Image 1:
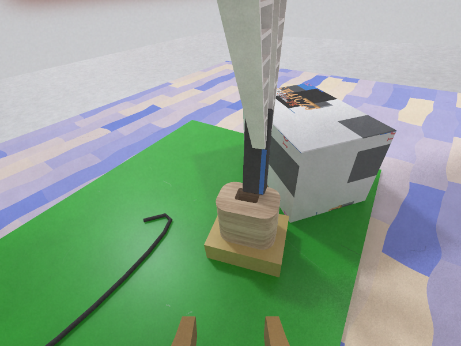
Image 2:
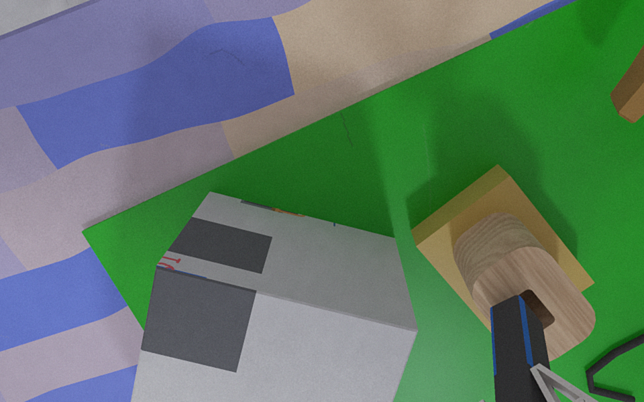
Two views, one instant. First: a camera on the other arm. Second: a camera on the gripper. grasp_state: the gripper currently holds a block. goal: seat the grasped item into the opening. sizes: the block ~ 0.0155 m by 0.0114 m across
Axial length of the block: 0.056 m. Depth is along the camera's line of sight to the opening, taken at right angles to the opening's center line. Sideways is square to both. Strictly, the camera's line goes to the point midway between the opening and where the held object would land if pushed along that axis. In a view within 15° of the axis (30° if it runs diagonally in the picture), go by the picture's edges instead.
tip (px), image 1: x=254, y=190
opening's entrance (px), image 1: x=247, y=195
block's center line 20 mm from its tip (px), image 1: x=256, y=164
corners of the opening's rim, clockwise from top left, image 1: x=238, y=187, x=260, y=191, x=257, y=203, x=234, y=199
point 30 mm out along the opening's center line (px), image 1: x=247, y=161
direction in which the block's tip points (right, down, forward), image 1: [-0.01, 0.91, 0.42]
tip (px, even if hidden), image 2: x=515, y=315
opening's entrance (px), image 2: x=528, y=314
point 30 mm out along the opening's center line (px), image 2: x=559, y=364
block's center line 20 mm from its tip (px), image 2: x=520, y=356
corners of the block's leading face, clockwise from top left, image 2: x=491, y=307, x=517, y=295, x=540, y=323, x=514, y=334
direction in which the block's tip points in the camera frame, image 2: [0.21, -0.46, 0.86]
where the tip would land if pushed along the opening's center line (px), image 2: x=513, y=310
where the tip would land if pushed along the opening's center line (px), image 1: x=254, y=193
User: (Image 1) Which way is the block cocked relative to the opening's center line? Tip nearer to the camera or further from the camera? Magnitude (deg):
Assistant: 15 degrees nearer
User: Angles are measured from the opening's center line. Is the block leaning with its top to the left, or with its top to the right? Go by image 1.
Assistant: Top to the right
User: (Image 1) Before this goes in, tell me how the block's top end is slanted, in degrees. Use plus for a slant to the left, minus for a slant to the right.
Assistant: -3°
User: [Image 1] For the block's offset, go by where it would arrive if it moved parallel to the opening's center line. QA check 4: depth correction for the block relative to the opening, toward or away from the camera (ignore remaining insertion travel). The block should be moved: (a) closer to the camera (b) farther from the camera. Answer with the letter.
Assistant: a
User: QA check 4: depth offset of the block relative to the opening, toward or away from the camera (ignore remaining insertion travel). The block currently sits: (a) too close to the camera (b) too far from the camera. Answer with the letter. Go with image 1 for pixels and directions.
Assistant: b
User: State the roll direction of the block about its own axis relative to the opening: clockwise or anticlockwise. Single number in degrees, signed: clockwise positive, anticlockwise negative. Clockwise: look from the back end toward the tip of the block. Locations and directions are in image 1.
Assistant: 1
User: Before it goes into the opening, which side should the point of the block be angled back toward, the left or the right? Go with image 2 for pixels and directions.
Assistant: It should be angled back toward the left.
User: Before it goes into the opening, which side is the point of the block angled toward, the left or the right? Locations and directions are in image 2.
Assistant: It's angled toward the right.
